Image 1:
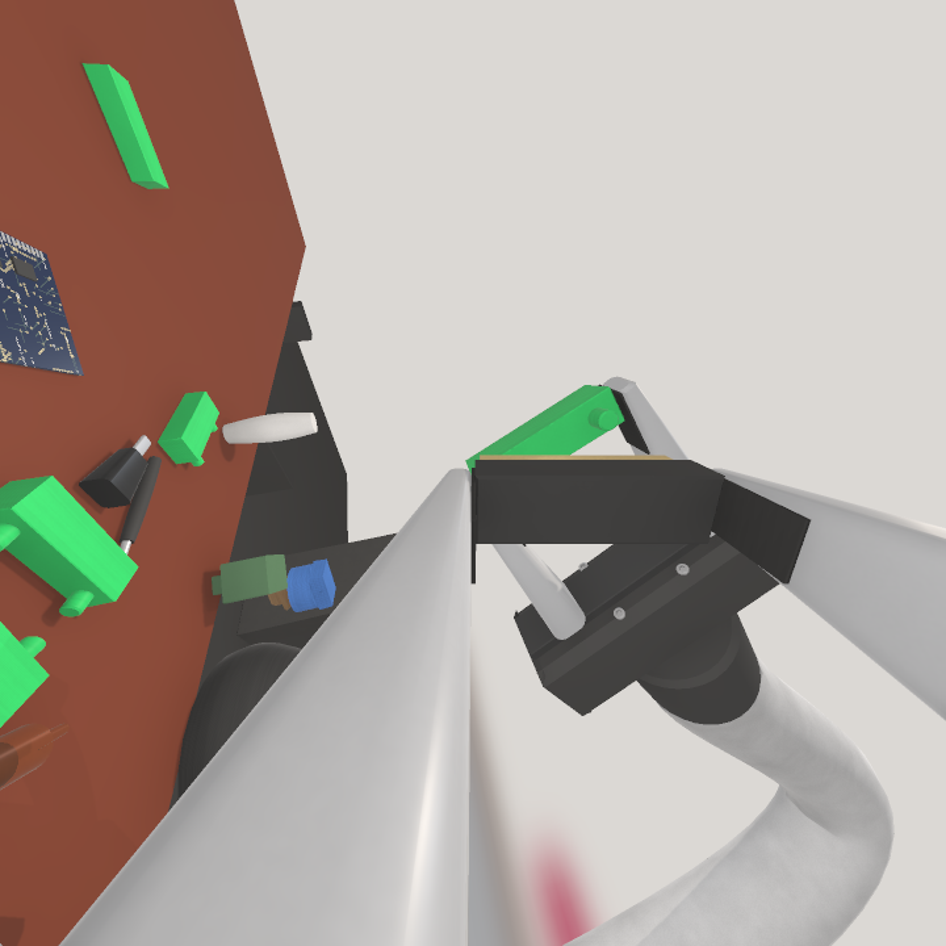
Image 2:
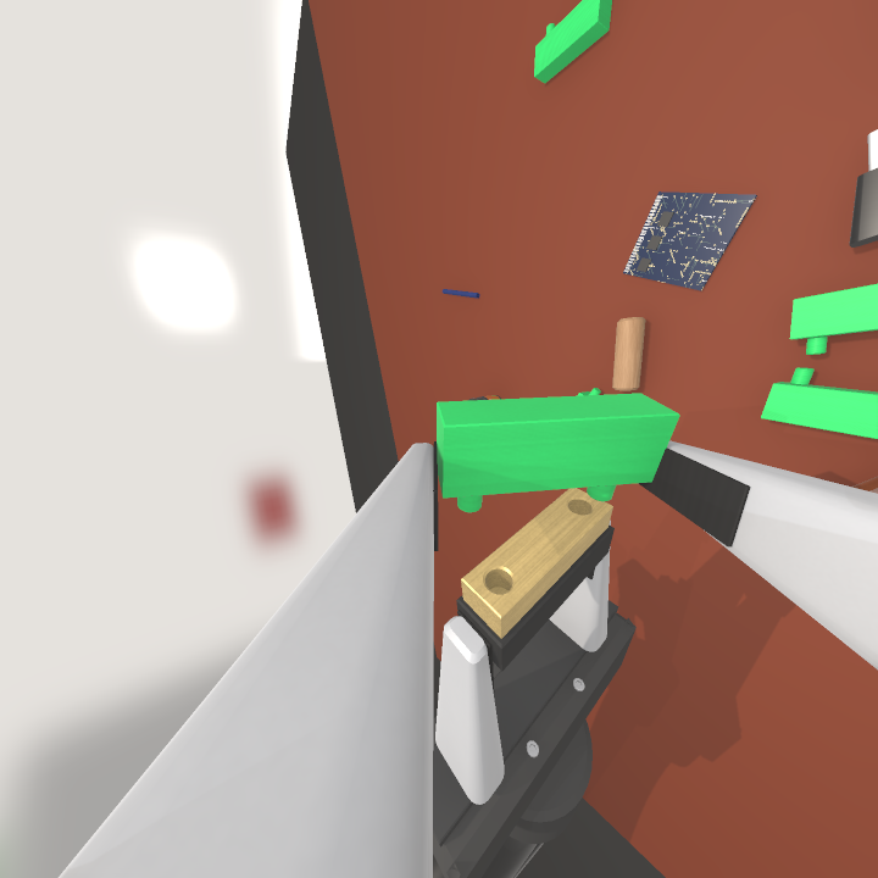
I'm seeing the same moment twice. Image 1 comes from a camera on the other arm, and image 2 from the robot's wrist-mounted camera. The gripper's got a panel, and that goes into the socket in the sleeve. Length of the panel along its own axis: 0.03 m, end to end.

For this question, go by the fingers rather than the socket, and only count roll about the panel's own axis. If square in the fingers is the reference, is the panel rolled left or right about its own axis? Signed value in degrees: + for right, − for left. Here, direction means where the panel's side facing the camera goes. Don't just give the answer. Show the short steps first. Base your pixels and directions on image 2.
Across its leading end, its midline runs from [457, 506] to [609, 494]
Square in the fingers, that would run from [456, 500] to [613, 500]
So it's rolled about 6° right
=> 6
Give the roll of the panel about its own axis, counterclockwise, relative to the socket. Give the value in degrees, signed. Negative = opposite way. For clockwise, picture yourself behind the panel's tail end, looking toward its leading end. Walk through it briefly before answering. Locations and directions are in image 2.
Across its leading end, its midline runs from [457, 506] to [609, 494]
Matched to the socket, that would run from [479, 537] to [578, 471]
So it's rolled about 32° clockwise
=> -32
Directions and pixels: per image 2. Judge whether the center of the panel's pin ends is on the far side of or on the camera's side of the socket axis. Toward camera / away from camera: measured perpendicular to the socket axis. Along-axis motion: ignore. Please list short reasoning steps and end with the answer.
Image 2: leading end at [535, 500], socket at [543, 538]
Image 1: leading end at [557, 453], socket at [569, 478]
Let g be the gap along the axis, d the offset away from image 2's camera, and s the offset to the right in image 2
s ≈ -3.1 mm
In image 2 it looks 10.4 mm out along the axis: 0.66 g + 0.75 d + 0.02 s = 10.4
In image 1 it looks 8.8 mm out along the axis: 0.42 g + 0.87 d - 0.26 s = 8.8
Solving: g = 12.0 mm, d = 3.4 mm
=> far side
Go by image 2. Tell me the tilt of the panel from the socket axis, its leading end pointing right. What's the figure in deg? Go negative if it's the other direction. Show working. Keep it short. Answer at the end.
Leading end at [535, 500]
20 mm back along its center line: [547, 441]
If it were straight, that would be at [539, 443]
The difference has a component of 7.9 px right
At about 4.02 px/mm, that's 7.9 / 4.02 = 2.0 mm
Its tail end leans asin(2.0 / 20) = 6° that way, so its leading end points left
=> -6
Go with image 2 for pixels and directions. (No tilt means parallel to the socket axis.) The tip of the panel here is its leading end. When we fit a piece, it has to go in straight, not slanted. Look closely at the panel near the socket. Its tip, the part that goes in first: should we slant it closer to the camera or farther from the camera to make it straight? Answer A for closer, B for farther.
B
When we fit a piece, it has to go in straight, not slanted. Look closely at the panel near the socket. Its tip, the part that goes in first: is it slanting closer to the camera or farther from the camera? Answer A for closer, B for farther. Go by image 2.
A
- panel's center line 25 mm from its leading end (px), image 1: [535, 439]
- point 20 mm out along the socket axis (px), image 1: [554, 459]
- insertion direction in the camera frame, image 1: [0.00, 0.32, -0.95]
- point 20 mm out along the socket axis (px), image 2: [548, 488]
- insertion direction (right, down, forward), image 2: [0.11, 0.84, 0.52]
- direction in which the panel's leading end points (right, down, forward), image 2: [-0.01, 0.87, 0.49]
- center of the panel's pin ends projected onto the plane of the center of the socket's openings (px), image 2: [533, 528]
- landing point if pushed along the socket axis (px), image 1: [567, 464]
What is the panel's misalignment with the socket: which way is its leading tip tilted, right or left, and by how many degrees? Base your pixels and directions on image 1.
Right, 7 degrees
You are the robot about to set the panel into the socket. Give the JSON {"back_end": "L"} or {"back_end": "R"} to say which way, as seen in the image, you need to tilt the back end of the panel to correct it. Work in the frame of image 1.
{"back_end": "R"}
